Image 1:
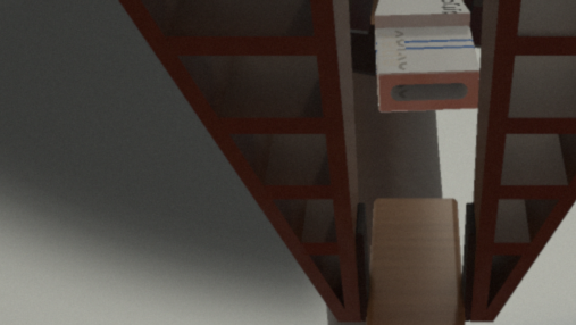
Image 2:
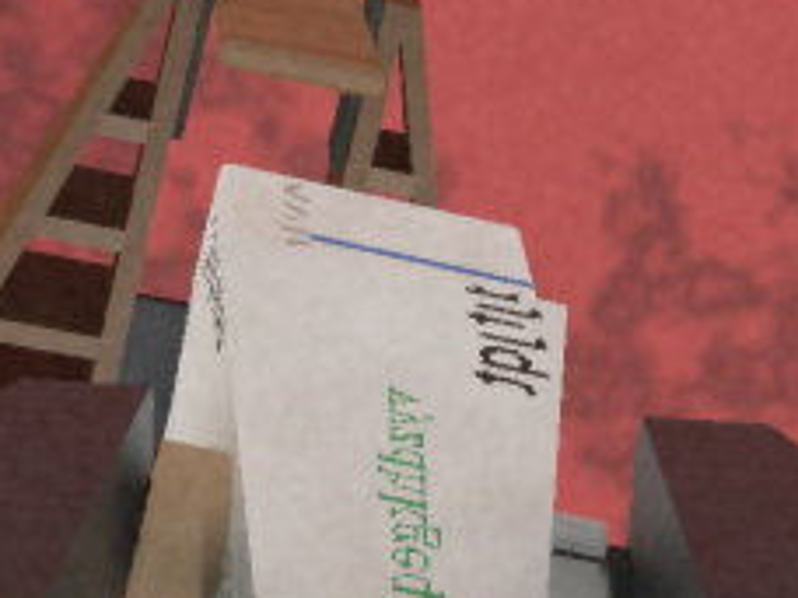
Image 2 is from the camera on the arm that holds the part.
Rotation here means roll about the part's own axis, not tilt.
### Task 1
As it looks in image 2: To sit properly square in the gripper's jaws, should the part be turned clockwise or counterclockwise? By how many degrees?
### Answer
11° counterclockwise
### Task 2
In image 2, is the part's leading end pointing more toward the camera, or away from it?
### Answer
Away
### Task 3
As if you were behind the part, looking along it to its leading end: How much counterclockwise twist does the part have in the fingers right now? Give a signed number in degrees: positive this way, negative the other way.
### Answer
-11
